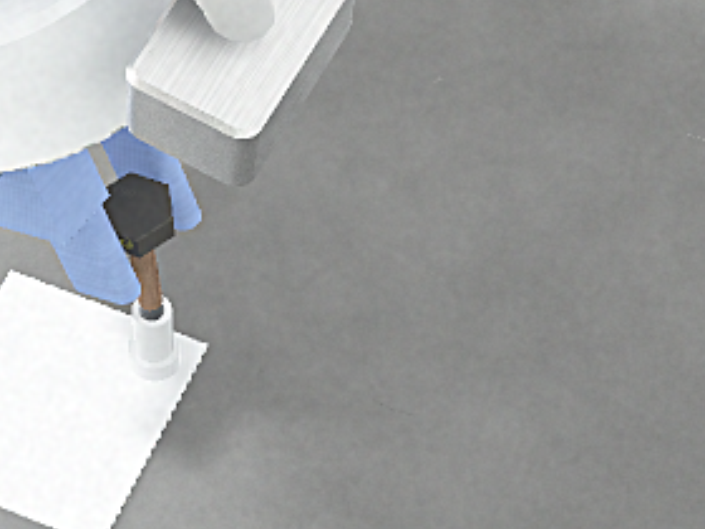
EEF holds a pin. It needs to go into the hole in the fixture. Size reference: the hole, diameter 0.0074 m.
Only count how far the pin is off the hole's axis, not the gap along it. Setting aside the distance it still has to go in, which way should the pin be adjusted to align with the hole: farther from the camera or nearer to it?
Farther
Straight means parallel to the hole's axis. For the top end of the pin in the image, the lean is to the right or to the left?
left
